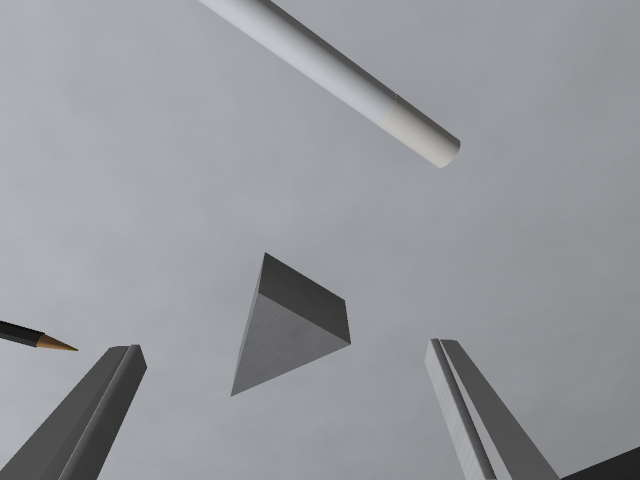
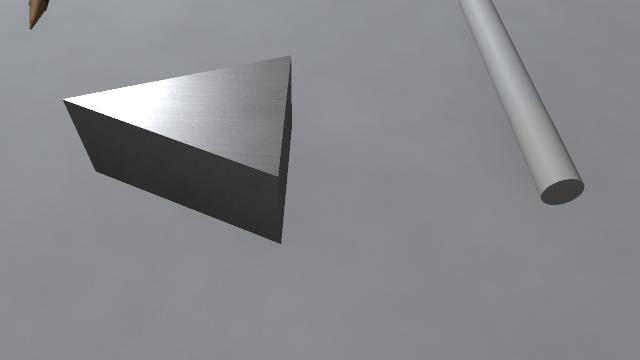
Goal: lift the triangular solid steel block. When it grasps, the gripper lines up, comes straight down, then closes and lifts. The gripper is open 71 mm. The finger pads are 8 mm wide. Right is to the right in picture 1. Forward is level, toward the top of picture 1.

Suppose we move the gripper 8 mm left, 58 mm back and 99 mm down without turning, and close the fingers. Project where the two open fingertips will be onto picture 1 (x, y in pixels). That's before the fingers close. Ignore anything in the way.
(220, 291) and (347, 289)

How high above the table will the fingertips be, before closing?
23 mm

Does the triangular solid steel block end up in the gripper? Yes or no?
No
